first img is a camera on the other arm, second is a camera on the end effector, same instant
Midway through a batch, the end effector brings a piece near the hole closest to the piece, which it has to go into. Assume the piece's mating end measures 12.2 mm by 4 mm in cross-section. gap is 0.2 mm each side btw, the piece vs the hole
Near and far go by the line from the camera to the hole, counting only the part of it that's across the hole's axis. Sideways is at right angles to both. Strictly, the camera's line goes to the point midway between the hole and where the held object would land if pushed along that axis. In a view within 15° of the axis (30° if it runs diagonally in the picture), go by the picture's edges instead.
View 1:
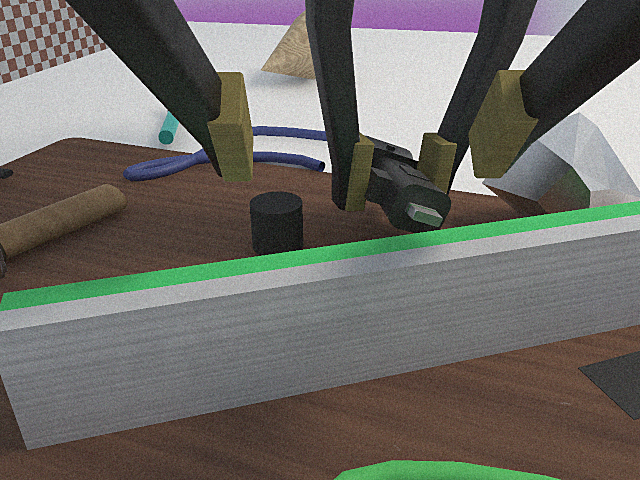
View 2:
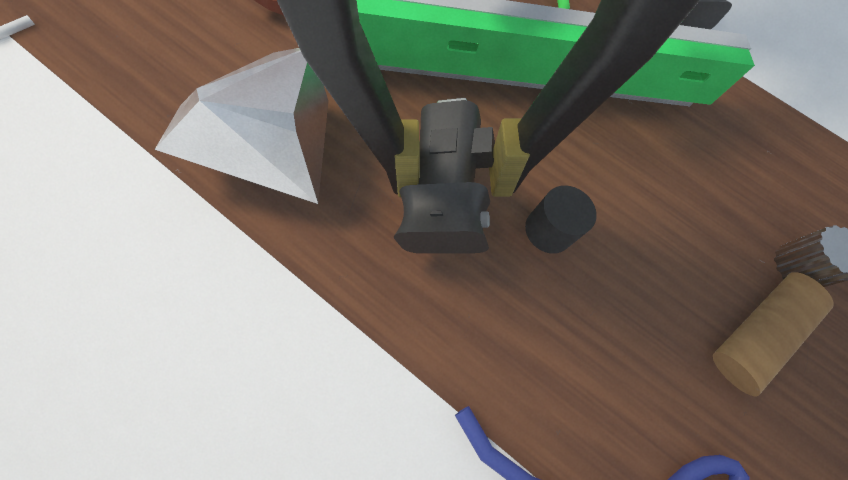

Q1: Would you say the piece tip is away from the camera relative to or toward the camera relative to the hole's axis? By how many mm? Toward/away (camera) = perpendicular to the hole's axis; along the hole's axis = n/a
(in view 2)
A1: 0.7 mm away
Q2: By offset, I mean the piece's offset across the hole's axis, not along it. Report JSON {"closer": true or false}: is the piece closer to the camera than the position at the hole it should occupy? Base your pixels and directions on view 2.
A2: {"closer": false}
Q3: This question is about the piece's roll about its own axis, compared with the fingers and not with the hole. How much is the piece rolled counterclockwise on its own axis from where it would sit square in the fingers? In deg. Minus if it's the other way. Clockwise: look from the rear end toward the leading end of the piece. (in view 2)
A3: 16
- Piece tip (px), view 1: [427, 218]
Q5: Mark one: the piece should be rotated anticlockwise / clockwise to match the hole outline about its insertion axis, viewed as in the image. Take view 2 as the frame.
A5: clockwise
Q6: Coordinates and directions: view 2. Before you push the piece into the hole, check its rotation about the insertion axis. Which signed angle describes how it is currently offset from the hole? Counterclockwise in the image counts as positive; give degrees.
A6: +22°
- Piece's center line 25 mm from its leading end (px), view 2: [448, 154]
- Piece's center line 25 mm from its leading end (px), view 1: [404, 193]
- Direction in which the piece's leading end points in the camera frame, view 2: [0.09, -0.93, 0.36]
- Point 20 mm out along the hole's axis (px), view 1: [427, 227]
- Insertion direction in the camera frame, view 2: [0.02, -0.92, 0.39]
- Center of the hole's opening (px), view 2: [463, 47]
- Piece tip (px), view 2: [452, 102]
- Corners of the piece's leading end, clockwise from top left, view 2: [437, 100], [465, 97], [467, 104], [439, 106]
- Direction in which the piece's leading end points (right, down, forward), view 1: [0.21, 0.45, -0.87]
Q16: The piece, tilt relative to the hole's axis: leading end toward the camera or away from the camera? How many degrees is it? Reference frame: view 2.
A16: 1° toward
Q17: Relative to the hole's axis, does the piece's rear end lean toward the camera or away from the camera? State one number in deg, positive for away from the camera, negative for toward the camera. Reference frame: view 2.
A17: 1
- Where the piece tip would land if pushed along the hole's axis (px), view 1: [466, 257]
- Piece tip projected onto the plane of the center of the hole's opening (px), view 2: [452, 49]
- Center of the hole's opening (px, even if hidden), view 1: [453, 255]
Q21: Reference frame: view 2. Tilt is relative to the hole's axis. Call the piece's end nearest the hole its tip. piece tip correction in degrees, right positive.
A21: -4
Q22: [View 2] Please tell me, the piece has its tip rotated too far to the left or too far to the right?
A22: Too far to the right.
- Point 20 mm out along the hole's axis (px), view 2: [464, 83]
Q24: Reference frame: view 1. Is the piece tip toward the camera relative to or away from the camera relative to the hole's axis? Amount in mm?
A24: 4.4 mm away
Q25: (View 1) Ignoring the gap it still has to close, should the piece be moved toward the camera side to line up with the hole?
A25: Yes
